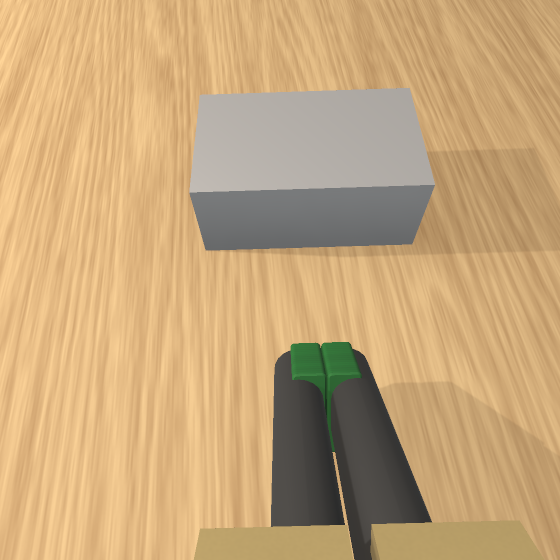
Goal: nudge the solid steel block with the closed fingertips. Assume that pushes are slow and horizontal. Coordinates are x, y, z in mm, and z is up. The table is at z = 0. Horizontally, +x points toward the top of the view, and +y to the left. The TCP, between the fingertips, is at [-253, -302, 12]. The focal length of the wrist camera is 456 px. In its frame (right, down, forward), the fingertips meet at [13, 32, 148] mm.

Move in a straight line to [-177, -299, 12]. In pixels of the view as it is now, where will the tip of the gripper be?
[304, 198]

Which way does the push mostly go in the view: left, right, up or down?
up

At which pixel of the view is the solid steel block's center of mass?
[306, 170]

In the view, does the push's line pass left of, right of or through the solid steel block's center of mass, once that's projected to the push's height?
Through it

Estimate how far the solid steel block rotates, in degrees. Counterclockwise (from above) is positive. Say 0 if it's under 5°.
0

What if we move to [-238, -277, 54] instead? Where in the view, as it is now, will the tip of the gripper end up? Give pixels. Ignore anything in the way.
[233, 271]
